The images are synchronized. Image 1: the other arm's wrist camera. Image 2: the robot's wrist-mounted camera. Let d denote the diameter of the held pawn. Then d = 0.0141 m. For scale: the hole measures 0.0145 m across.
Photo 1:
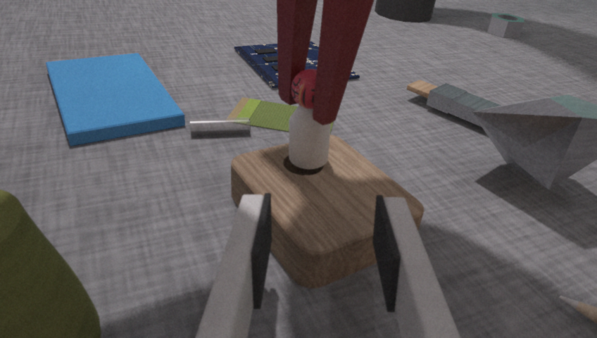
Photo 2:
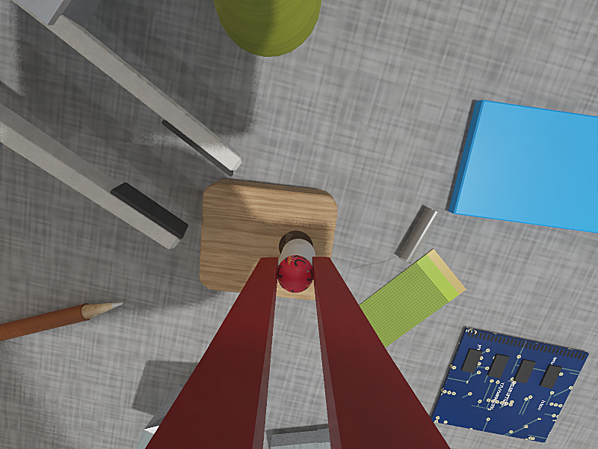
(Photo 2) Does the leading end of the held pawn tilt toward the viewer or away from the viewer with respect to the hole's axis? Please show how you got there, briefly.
If it were straight, the held pawn would be seen about 20° from end-on
It's seen about 13° from end-on
Its back end leans 20 - 13 = 7° toward the viewer, so its leading end points away from the viewer
So: Away
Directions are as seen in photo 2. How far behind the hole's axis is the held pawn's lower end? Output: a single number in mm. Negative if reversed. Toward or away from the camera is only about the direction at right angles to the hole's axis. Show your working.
Photo 2: leading end at [298, 254], hole at [295, 247]
Photo 1: leading end at [308, 157], hole at [303, 163]
Let g be the gap along the axis, d the offset away from photo 2's camera, and s the offset to the right in photo 2
s ≈ 1.2 mm
In photo 2 it looks 3.3 mm out along the axis: 0.31 g + 0.95 d - 0.01 s = 3.3
In photo 1 it looks 2.3 mm out along the axis: 0.84 g + 0.35 d + 0.42 s = 2.3
Solving: g = 0.8 mm, d = 3.2 mm
So: 3.2
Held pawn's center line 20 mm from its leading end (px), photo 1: [310, 110]
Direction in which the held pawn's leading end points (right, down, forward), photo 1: [-0.02, 0.78, 0.62]
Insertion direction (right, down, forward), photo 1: [-0.09, 0.83, 0.55]
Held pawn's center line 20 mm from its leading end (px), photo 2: [296, 267]
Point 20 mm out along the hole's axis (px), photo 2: [295, 264]
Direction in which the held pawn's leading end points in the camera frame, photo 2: [0.04, -0.14, 0.99]
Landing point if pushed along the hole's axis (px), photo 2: [298, 254]
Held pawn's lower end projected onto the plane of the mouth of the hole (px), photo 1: [308, 159]
